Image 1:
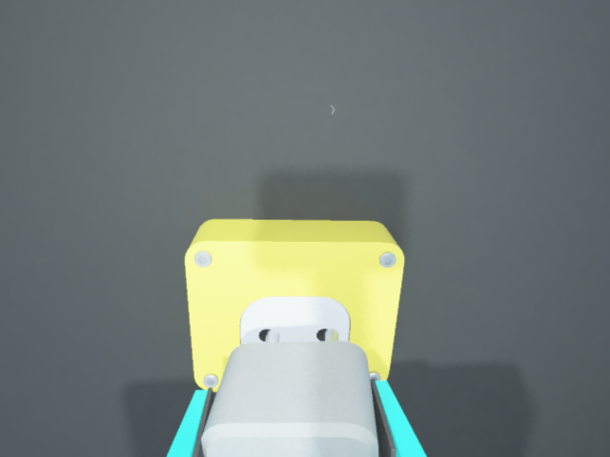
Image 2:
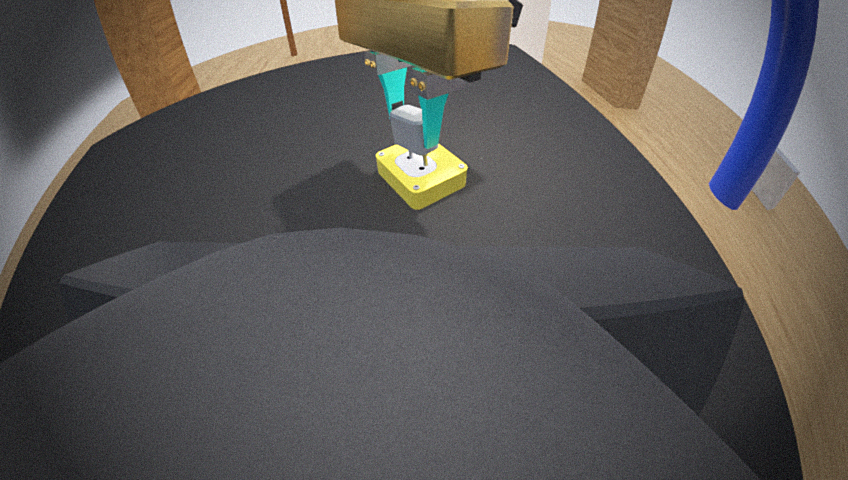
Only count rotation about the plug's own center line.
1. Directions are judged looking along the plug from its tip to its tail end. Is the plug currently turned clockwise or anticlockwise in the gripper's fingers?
Clockwise
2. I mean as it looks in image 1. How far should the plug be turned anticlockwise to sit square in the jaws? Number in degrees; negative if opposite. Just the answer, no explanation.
-3
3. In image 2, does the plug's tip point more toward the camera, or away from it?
Away
